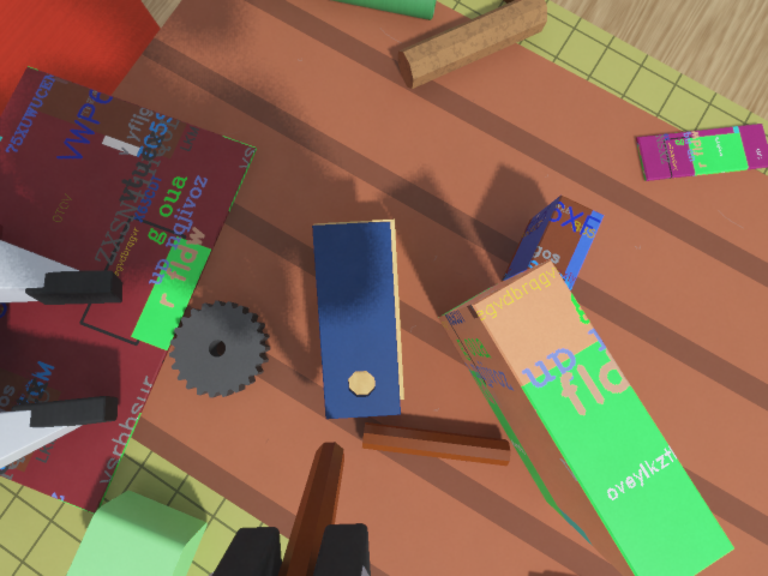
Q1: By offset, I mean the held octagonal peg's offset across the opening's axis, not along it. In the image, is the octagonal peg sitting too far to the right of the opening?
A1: No
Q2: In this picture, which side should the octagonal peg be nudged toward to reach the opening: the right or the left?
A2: It should be nudged toward the right.
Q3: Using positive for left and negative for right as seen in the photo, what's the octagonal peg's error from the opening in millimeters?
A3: +6.8 mm
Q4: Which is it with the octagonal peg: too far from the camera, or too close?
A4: Too far from the camera, 24.0 mm.
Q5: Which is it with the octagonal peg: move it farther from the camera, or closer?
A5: Move it closer to the camera, 24.0 mm.
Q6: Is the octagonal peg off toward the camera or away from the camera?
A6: away from the camera
